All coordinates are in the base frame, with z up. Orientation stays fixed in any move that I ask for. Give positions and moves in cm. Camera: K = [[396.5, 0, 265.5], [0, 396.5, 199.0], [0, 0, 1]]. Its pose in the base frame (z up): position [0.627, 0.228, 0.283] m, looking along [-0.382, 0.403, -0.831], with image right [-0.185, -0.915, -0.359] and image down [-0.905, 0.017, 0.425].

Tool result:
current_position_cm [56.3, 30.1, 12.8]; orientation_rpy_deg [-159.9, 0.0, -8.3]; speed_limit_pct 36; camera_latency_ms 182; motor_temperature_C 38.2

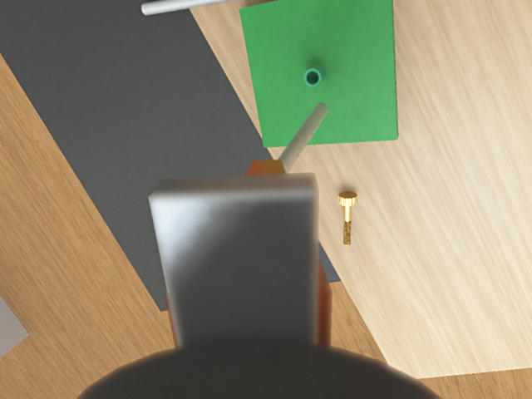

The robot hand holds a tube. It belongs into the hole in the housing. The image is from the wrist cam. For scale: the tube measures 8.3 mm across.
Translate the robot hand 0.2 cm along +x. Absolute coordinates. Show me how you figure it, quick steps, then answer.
Now at [56.3, 30.1, 12.8]
Move by [0.2, 0.0, 0.0]
x: 56.3 + 0.2 = 56.5
y: 30.1 + 0.0 = 30.1
z: 12.8 + 0.0 = 12.8
Final answer: [56.5, 30.1, 12.8]
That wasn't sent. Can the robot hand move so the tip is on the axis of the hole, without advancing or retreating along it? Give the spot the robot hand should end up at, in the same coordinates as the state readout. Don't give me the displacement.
[58.0, 30.9, 12.8]
